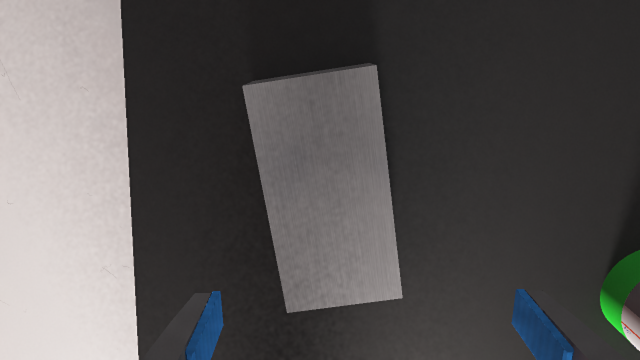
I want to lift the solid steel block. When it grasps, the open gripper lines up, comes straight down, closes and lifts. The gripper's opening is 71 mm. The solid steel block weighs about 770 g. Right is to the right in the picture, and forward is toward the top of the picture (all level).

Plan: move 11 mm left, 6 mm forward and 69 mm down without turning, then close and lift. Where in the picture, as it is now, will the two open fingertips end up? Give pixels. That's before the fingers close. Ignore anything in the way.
[231, 196] and [413, 194]

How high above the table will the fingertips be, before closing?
13 mm

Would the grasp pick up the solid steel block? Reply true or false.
true

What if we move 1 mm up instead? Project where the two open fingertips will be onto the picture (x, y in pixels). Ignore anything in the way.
[221, 309] and [514, 307]
